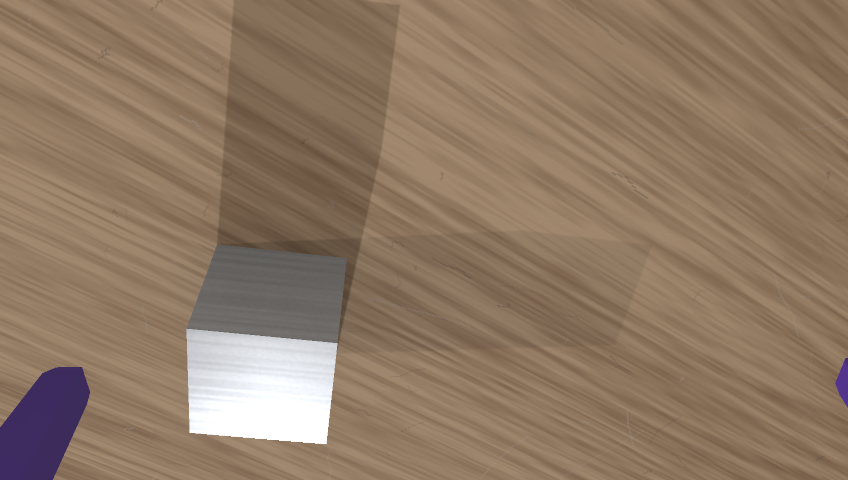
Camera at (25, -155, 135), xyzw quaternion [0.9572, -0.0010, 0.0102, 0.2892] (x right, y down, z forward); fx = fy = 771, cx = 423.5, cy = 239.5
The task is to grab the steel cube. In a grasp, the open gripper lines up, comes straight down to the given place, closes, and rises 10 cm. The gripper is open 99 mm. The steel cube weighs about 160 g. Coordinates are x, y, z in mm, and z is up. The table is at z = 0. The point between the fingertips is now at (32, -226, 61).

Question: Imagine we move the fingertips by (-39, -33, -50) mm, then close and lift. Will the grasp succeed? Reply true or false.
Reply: true

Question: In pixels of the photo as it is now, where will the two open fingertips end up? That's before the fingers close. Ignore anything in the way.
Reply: (16, 327) and (496, 322)

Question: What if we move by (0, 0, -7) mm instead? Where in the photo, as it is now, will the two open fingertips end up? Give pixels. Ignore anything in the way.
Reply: (104, 341) and (815, 333)

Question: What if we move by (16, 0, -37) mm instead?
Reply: (257, 226) and (833, 221)

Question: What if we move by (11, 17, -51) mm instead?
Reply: (231, 100) and (797, 97)
